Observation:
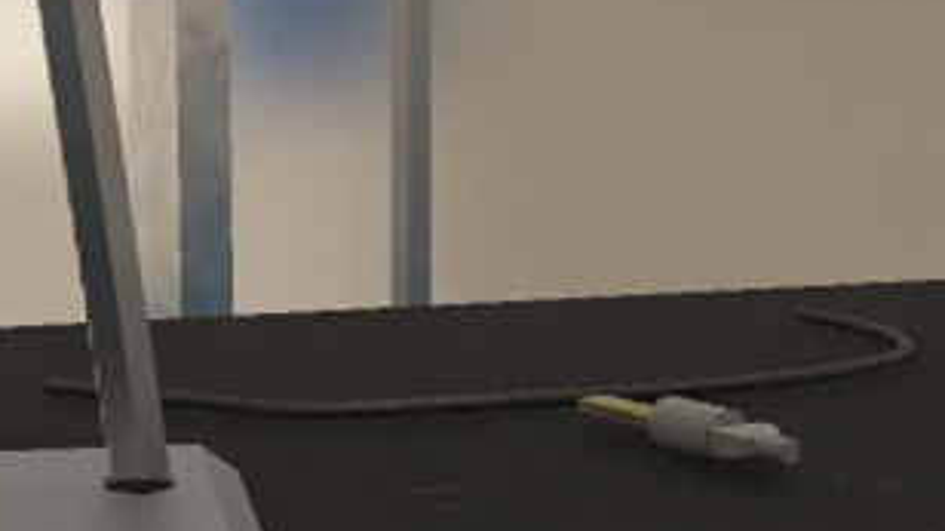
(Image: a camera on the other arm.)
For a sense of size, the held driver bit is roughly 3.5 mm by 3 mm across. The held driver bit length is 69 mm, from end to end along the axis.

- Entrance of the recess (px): (139, 482)
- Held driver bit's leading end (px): (140, 473)
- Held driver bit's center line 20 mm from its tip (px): (83, 100)
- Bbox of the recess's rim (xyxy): [108, 472, 171, 492]
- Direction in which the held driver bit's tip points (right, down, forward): [0.15, 0.96, 0.23]
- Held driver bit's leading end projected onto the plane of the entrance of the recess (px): (140, 481)
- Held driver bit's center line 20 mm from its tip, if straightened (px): (131, 95)
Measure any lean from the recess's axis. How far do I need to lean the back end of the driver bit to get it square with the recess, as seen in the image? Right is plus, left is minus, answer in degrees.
7°
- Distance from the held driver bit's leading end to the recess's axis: 0.1 mm
